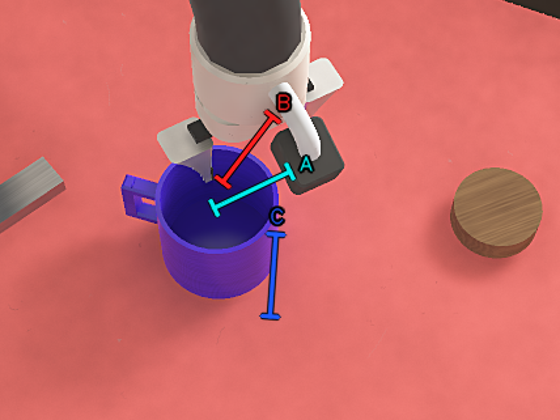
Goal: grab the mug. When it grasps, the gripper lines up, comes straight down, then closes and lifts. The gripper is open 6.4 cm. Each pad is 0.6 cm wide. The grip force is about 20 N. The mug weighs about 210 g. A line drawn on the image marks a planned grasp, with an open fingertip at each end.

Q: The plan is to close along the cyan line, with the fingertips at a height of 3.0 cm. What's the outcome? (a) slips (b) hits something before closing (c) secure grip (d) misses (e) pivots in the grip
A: c
